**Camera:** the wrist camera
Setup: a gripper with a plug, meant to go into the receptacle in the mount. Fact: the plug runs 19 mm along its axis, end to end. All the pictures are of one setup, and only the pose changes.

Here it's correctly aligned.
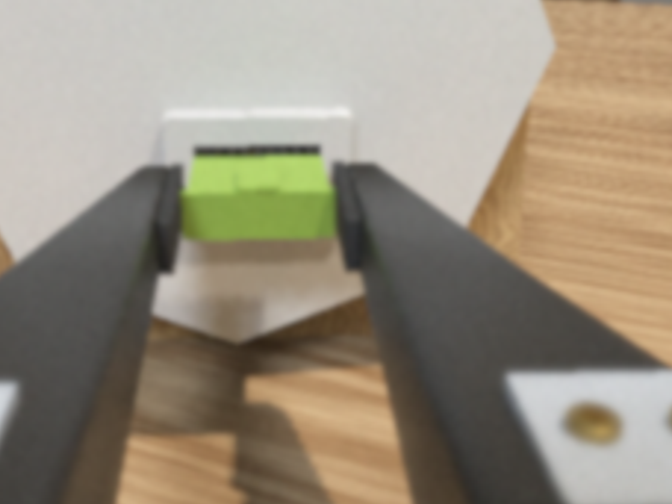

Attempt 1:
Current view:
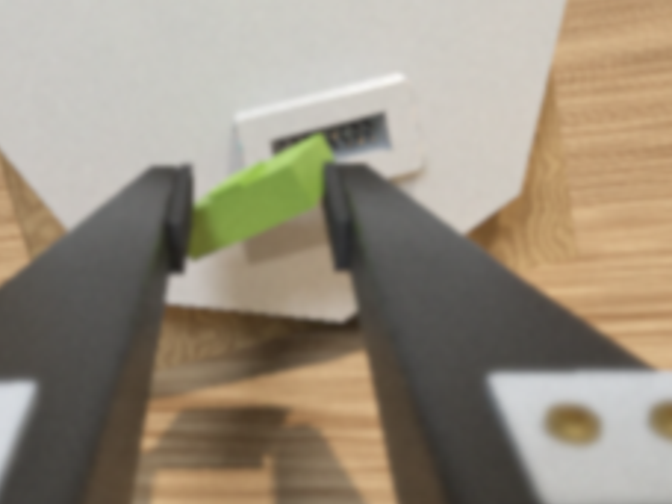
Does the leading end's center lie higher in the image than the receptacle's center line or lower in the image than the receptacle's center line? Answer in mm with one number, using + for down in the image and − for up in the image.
2
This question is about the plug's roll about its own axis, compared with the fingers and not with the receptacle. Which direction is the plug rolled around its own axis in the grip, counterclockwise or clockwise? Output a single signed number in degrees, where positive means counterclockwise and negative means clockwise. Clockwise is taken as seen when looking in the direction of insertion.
30
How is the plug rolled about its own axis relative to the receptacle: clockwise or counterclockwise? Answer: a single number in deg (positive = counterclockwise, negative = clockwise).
18
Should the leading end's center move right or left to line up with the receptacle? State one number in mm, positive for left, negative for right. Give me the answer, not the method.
-13
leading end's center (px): (277, 177)

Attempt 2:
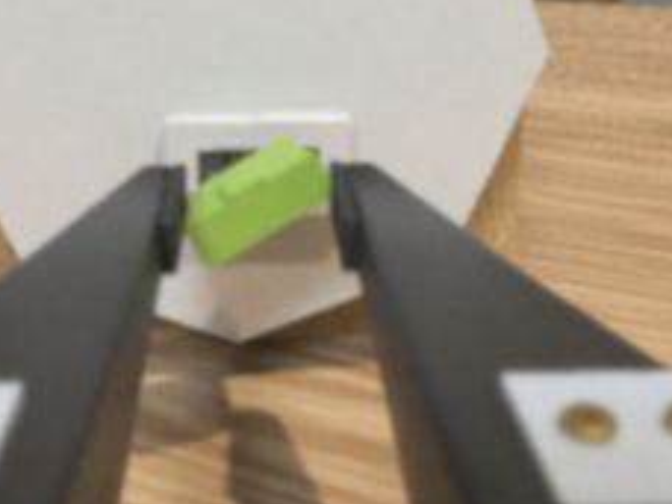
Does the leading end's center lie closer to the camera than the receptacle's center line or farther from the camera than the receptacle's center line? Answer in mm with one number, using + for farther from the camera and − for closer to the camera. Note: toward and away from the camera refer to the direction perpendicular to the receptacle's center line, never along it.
-1
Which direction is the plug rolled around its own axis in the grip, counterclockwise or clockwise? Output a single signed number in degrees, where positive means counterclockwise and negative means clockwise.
28
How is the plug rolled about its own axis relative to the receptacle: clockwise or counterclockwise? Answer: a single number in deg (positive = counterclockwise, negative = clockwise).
28
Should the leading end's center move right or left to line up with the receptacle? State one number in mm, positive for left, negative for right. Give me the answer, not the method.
-3
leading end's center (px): (242, 183)

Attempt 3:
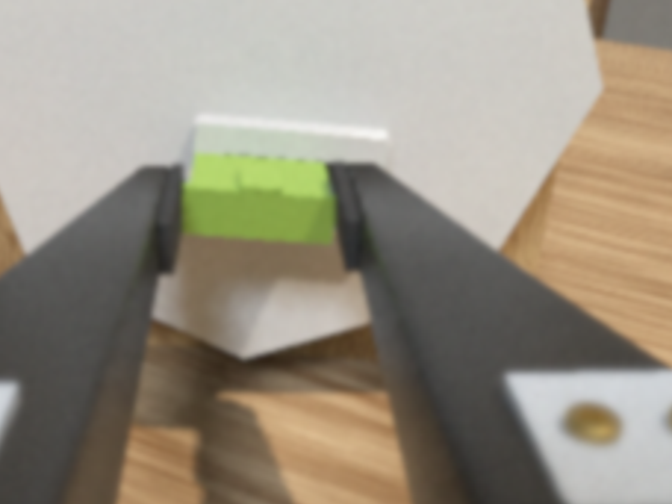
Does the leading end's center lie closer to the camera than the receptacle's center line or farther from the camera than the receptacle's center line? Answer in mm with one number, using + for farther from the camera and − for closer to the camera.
-1
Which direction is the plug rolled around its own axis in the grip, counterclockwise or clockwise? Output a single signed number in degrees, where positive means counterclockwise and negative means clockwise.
-6
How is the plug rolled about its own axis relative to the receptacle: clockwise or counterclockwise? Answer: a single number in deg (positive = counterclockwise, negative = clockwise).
0
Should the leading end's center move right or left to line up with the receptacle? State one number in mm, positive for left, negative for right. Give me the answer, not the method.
-5
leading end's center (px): (257, 176)
